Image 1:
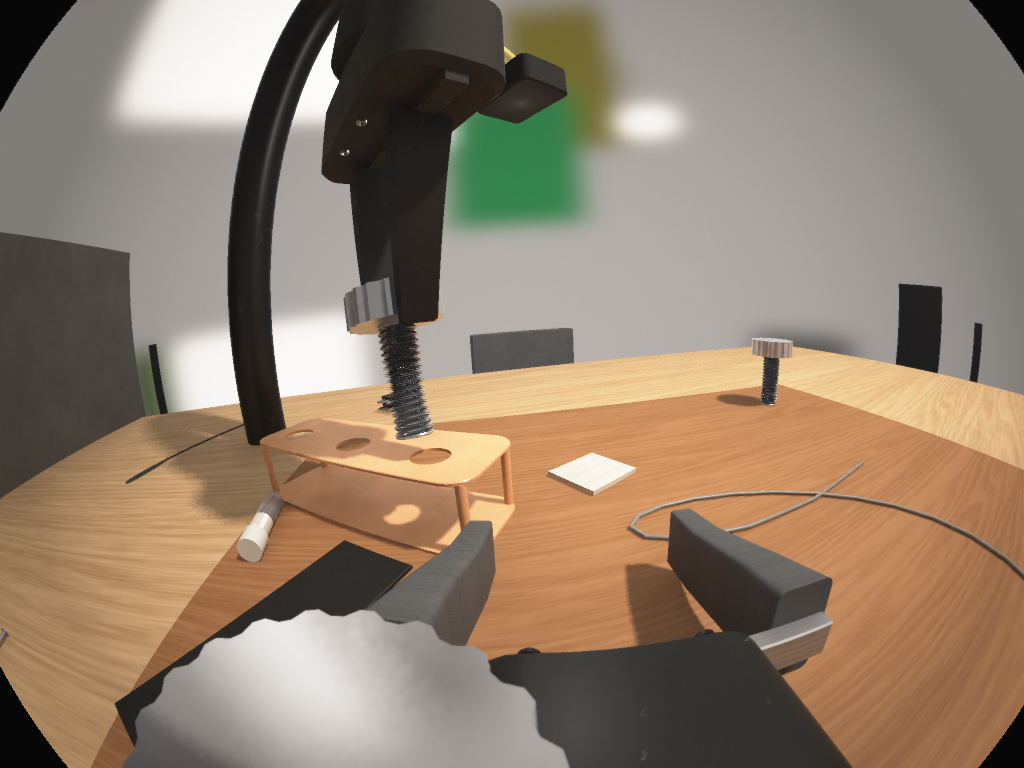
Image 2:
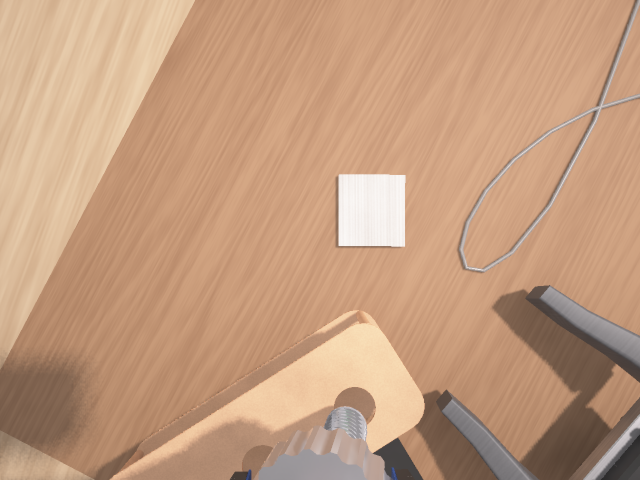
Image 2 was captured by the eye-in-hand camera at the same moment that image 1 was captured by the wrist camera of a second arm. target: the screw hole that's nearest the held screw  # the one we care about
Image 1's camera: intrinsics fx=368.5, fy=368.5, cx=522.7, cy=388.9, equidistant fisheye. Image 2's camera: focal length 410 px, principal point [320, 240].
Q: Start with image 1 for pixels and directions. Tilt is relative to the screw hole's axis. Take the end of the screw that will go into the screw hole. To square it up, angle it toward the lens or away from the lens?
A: Away from the lens
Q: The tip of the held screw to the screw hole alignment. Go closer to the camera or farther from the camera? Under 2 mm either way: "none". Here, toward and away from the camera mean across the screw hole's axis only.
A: Closer
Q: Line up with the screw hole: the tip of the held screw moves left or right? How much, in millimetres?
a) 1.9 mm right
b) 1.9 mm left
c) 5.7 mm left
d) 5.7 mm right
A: d
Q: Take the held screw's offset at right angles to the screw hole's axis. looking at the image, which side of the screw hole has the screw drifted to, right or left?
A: left
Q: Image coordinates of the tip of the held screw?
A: [415, 435]
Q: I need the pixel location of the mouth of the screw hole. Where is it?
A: [430, 455]
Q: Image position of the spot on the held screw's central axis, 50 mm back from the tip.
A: [397, 332]
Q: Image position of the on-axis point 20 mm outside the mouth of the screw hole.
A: [424, 416]
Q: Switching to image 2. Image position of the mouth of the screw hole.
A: [354, 407]
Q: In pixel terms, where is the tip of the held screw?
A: [346, 426]
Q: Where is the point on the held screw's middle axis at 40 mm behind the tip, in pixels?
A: [333, 472]
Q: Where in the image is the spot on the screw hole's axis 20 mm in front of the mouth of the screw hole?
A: [358, 426]
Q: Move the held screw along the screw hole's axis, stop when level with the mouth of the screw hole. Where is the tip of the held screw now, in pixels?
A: [345, 416]
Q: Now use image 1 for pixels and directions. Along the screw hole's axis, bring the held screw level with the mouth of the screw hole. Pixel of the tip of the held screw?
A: [418, 455]
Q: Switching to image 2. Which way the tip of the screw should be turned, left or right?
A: It should be turned to the left.
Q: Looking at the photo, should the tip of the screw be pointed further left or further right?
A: It should be pointed further left.
